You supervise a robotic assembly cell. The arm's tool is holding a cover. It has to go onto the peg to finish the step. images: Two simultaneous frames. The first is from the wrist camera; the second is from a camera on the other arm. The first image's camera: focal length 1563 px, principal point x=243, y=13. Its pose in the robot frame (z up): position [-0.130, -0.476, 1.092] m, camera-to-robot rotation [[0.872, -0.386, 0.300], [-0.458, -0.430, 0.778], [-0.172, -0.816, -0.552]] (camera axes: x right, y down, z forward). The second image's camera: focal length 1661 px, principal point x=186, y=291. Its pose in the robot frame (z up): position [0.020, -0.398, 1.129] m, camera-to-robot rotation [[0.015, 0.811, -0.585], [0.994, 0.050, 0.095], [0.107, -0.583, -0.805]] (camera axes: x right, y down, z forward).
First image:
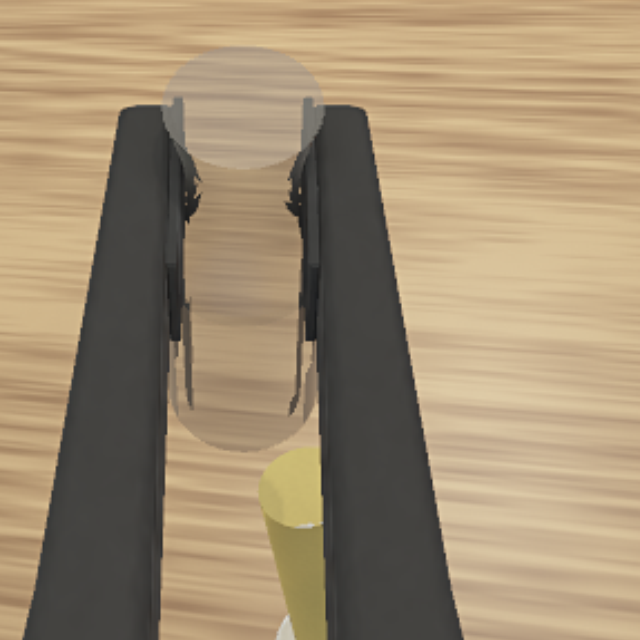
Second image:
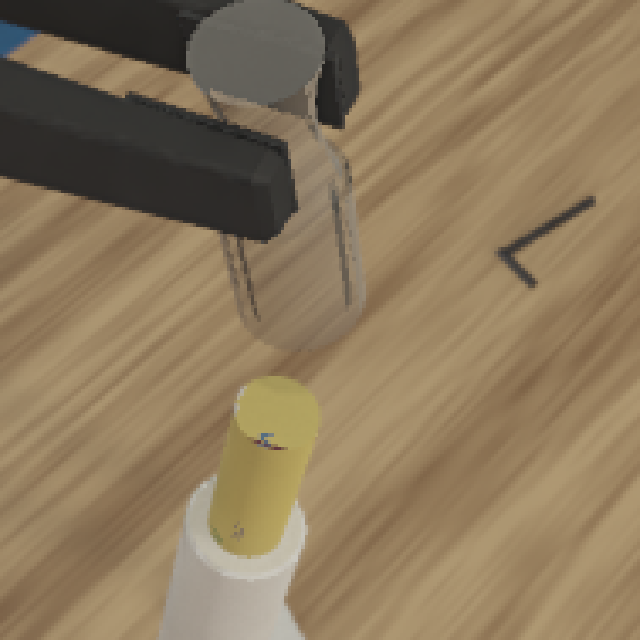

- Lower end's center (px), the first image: x=243, y=385
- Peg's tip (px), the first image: x=306, y=486
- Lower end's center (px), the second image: x=300, y=296
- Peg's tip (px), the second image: x=277, y=412
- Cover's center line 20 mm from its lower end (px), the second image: x=282, y=200
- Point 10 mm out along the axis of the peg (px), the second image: x=290, y=369
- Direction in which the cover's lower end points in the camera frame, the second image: [0.16, 0.53, 0.83]
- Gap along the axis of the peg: 19.4 mm
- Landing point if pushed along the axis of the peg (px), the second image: x=276, y=383
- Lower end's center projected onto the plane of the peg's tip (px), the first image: x=272, y=504
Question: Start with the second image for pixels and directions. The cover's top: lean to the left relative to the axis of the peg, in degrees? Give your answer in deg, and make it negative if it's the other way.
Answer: 14
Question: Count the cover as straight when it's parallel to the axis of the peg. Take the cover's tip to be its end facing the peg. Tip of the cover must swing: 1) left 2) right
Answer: 1
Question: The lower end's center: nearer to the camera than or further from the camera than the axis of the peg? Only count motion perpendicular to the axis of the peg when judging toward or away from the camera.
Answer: Further
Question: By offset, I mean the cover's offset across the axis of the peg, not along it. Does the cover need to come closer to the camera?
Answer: Yes.
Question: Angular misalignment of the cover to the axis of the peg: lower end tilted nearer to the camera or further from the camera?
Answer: Further
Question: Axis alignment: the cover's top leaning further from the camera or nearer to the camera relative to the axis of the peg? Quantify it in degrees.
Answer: 7° nearer
